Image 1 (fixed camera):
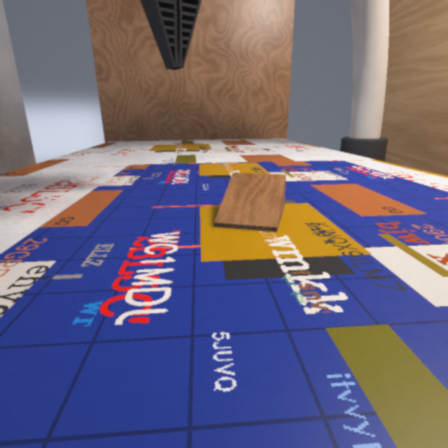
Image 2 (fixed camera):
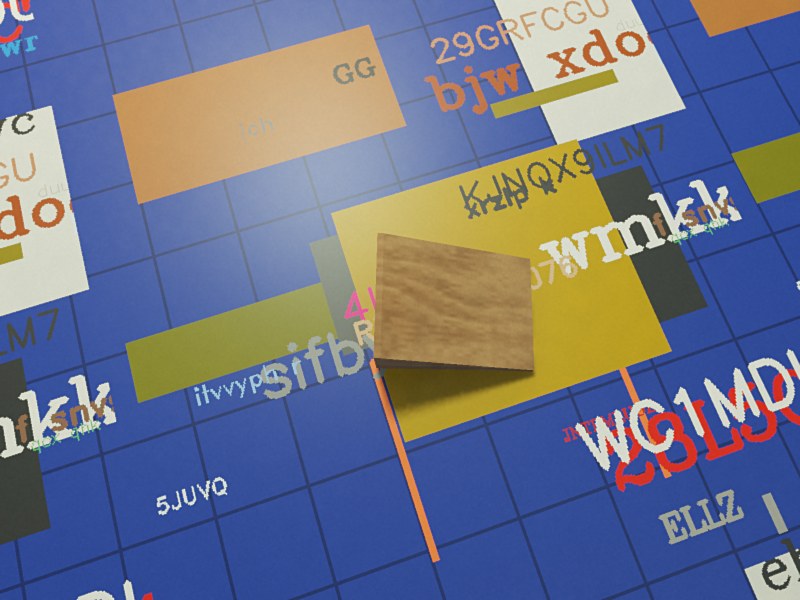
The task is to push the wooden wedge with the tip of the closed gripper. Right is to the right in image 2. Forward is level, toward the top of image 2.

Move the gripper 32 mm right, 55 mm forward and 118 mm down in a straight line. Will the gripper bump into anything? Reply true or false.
true
